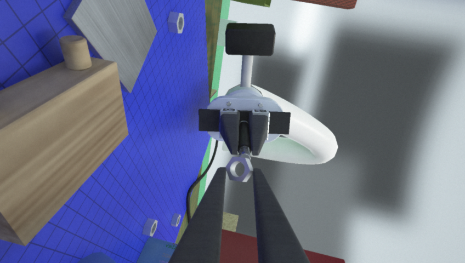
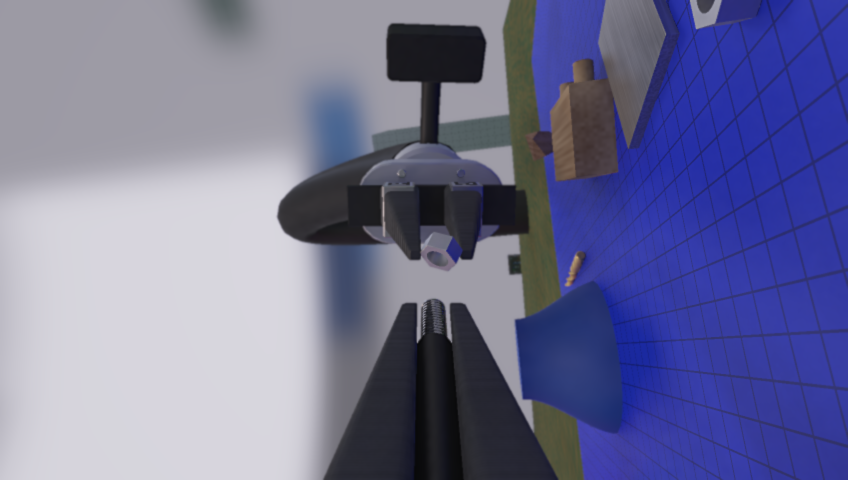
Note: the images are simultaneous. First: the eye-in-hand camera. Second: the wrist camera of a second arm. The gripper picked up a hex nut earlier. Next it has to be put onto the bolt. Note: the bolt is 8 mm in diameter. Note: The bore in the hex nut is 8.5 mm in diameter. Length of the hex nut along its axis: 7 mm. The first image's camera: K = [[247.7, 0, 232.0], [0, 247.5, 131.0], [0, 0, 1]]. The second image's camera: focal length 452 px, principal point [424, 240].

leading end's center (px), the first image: [241, 169]
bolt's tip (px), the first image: [244, 159]
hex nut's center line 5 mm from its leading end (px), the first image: [238, 169]
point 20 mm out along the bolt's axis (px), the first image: [245, 171]
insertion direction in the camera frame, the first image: [0.04, -0.25, 0.97]
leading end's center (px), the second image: [437, 258]
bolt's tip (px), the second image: [433, 308]
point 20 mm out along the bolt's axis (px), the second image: [432, 275]
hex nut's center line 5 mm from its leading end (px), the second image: [442, 248]
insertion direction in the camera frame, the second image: [0.00, 0.44, -0.90]
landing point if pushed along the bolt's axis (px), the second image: [439, 298]
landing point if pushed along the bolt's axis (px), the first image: [241, 154]
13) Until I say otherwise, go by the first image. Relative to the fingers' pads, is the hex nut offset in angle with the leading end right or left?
right
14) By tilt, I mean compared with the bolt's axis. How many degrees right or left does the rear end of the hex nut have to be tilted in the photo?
21° right.
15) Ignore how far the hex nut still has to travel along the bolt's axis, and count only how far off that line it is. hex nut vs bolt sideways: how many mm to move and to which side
1.8 mm, right
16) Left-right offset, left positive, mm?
1.8 mm
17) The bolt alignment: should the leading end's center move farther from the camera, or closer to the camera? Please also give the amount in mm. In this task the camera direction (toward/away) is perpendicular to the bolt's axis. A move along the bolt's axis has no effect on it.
farther, 3.7 mm
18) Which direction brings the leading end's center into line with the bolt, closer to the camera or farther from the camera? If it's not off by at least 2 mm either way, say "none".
farther
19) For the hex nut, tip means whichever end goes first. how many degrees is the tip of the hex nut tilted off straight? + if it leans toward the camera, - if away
-26°
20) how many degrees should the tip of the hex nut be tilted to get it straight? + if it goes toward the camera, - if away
+26°
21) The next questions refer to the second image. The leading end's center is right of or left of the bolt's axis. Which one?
right
